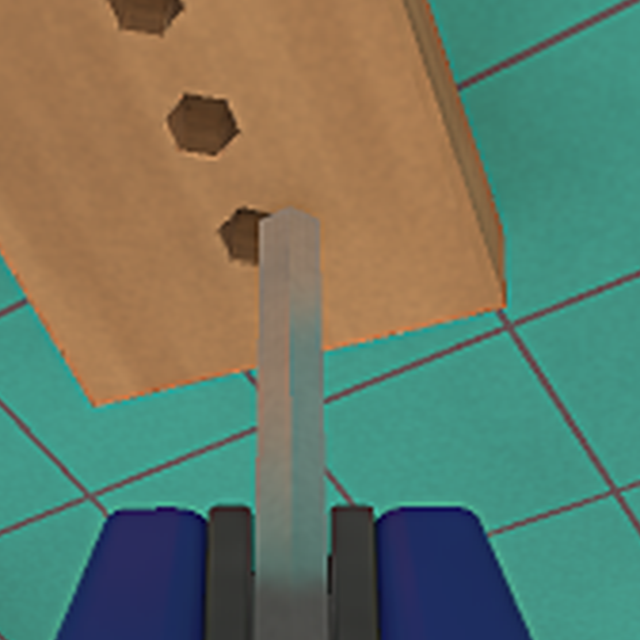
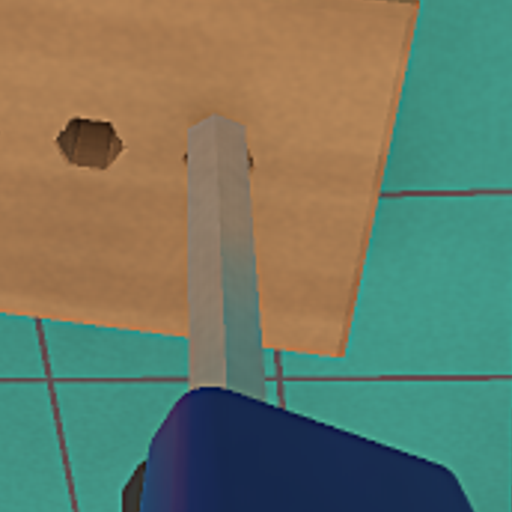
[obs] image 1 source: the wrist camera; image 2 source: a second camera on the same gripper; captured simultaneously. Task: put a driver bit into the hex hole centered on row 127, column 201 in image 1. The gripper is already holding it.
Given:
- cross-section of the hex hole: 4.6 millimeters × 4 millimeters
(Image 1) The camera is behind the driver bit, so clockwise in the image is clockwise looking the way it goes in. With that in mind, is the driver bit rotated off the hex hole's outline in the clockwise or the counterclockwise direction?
It's rotated off in the clockwise direction.
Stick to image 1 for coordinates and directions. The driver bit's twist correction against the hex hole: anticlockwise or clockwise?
The twist correction is anticlockwise.
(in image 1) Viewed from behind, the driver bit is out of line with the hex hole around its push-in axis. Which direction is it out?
Clockwise
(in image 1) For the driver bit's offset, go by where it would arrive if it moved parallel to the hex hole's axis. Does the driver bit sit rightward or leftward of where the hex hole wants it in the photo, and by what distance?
Rightward, 6.3 mm
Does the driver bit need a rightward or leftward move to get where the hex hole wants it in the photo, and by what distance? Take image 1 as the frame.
Leftward, 6.3 mm
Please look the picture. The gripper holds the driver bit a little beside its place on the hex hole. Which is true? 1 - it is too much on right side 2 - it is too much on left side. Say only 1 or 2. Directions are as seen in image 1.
1
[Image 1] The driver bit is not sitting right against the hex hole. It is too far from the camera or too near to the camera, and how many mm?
Too far from the camera, by 5.8 mm.
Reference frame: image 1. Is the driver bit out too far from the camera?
Yes
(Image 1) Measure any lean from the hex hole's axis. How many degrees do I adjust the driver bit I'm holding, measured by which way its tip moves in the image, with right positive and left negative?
4.6°
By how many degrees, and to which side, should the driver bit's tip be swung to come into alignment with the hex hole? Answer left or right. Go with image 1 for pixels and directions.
4.6 degrees, right
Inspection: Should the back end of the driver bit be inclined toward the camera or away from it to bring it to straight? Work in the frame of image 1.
The back end should be inclined 2.6° toward the camera.
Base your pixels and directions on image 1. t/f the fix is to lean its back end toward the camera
true
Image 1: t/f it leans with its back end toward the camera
false
